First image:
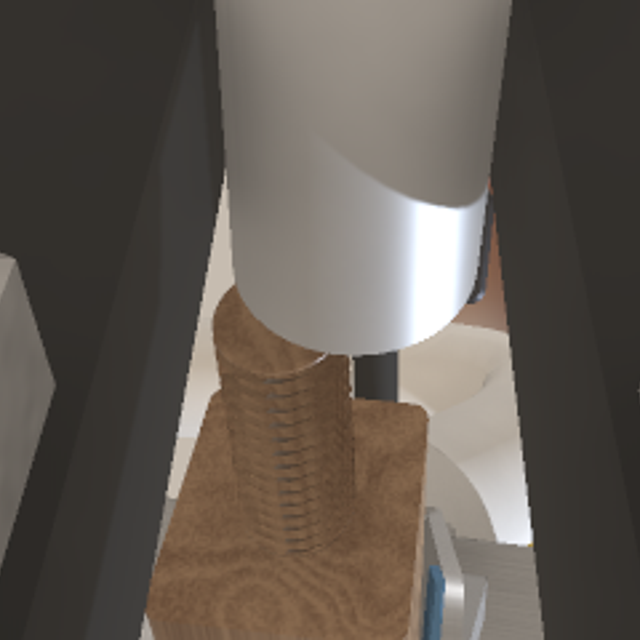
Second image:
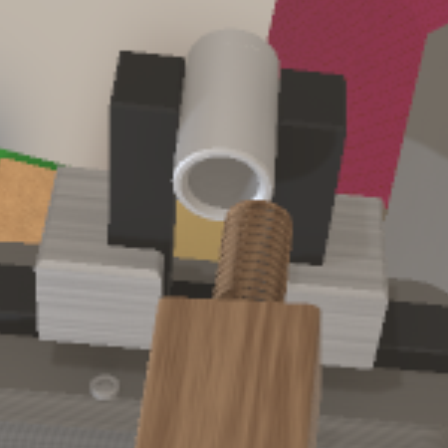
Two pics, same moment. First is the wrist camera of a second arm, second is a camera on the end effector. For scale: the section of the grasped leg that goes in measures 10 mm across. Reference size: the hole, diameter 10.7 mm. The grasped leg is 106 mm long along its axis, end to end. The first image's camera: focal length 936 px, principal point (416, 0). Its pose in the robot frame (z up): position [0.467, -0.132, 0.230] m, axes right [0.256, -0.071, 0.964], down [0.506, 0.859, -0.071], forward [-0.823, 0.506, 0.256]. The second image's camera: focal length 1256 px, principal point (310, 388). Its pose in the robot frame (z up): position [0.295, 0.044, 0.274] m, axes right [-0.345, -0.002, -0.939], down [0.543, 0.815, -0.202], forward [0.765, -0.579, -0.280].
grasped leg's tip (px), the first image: (279, 313)
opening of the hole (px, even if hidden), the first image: (356, 257)
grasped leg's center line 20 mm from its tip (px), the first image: (296, 479)
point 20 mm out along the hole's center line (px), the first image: (350, 450)
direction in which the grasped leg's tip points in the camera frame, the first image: [0.01, -0.86, -0.51]
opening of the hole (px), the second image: (223, 187)
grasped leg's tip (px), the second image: (258, 222)
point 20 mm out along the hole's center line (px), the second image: (214, 290)
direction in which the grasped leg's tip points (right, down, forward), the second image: [0.07, -0.81, 0.59]
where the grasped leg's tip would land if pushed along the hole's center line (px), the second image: (261, 170)
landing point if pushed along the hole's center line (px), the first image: (276, 206)

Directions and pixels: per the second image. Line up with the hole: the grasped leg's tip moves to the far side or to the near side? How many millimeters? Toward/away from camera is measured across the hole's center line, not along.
4.1 mm to the far side

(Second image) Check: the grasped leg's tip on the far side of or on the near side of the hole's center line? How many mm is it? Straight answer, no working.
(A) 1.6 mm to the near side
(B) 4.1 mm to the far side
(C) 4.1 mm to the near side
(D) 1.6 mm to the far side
C

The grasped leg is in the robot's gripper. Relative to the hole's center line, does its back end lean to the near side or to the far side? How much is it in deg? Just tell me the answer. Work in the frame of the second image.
0.6° to the far side

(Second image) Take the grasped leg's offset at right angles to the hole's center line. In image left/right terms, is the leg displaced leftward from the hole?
No

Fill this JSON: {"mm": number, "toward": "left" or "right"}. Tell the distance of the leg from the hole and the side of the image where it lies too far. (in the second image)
{"mm": 5.5, "toward": "right"}

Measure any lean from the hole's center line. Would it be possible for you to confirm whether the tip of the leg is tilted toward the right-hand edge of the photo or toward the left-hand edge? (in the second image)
It is tilted toward the right-hand edge.

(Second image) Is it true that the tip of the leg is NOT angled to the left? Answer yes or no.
yes

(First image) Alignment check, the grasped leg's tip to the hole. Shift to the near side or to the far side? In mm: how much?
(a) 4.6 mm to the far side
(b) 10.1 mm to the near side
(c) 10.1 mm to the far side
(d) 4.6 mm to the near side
d

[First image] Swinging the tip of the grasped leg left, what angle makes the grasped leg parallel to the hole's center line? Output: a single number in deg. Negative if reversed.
-2.8

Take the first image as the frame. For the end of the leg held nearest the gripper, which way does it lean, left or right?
right
